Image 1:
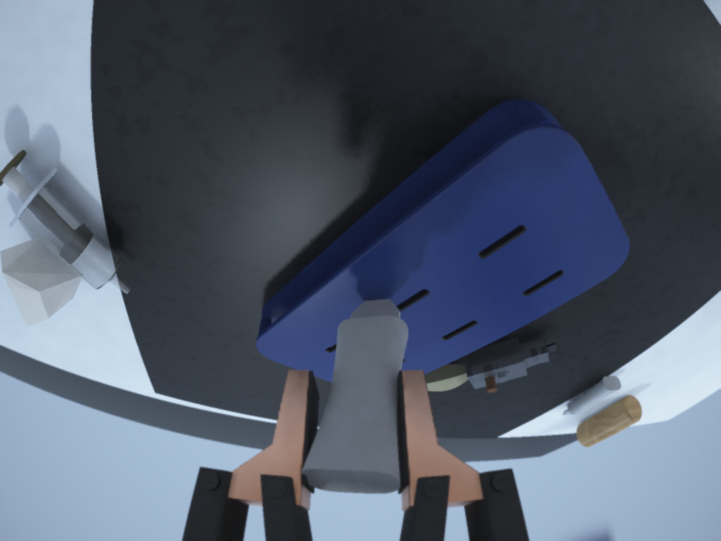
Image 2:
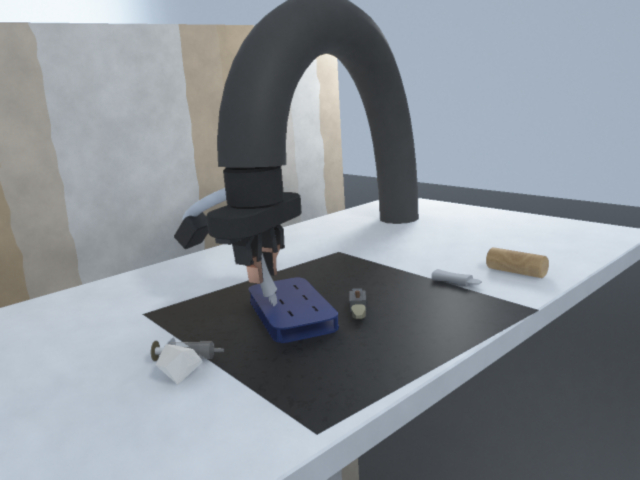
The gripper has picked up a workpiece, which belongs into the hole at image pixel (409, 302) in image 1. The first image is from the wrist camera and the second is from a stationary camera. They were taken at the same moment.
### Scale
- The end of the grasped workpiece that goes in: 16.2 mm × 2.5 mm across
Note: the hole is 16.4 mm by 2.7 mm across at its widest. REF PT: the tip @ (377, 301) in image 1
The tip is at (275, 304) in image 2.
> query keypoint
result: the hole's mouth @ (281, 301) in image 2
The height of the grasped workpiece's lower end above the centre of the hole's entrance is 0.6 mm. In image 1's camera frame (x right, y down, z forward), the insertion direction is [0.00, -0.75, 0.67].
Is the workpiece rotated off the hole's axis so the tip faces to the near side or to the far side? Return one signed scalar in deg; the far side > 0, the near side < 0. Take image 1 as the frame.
16
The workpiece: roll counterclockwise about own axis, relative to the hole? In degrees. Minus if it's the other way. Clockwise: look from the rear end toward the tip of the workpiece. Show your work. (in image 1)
Across its tip, its midline runs from (363, 302) to (390, 300)
Matched to the hole, that would run from (368, 308) to (386, 294)
So it's rolled about 37° clockwise
=> -37
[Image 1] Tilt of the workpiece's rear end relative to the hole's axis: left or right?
Left
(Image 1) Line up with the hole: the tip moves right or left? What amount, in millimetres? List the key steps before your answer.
Tip at (377, 301), hole at (409, 302)
Gap along the axis ≈ 0.6 mm
Pushed straight in, it lands at (377, 300)
Its miss has a component of 31.9 px left
Scale that way ≈ 2.89 px/mm
Offset = 31.9 / 2.89 = 11.0 mm
=> Right, 11.0 mm
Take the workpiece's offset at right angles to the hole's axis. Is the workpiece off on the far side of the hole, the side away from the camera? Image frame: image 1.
No
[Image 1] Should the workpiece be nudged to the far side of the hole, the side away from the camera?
Yes
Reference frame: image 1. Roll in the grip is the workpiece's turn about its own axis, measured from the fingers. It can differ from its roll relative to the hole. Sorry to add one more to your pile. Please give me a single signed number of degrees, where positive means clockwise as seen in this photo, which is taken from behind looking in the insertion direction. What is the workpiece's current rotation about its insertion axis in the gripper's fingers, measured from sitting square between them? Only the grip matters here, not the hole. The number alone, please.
-11
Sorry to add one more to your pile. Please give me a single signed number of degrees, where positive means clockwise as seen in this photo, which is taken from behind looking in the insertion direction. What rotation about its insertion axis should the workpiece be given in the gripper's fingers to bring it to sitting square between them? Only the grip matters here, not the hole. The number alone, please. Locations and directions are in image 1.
11
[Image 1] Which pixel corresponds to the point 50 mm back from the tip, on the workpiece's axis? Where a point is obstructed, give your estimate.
(358, 426)
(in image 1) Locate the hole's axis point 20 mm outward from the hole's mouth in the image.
(414, 352)
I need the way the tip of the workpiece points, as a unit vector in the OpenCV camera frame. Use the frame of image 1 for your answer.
[0.12, -0.54, 0.83]
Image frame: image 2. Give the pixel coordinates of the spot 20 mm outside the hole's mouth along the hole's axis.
(280, 286)
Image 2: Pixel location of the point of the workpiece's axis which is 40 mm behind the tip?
(263, 274)
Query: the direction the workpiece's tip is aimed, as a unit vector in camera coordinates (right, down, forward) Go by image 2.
[0.34, 0.91, 0.24]
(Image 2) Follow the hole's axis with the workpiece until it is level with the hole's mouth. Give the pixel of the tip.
(275, 305)
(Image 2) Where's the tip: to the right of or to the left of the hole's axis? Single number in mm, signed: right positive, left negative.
-7.5
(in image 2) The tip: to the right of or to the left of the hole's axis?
Left
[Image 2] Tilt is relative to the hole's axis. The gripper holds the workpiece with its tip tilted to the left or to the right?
The tip is tilted to the right.
